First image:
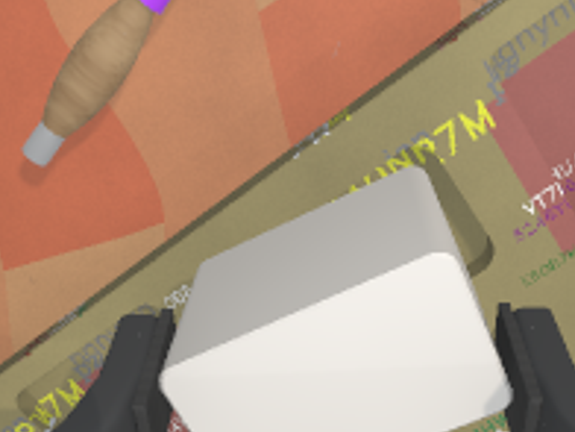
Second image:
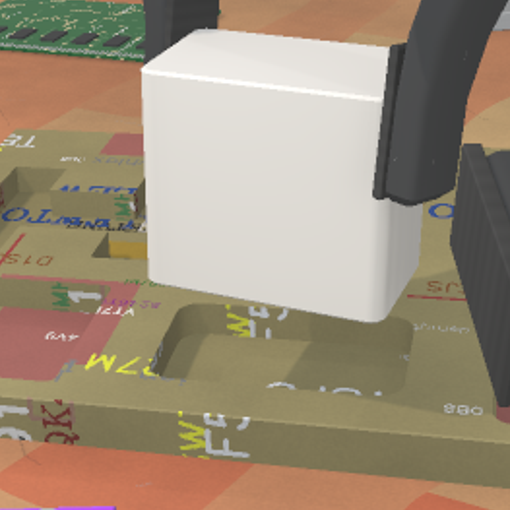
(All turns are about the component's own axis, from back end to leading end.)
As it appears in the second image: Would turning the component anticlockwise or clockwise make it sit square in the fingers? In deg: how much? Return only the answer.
clockwise, 24 degrees
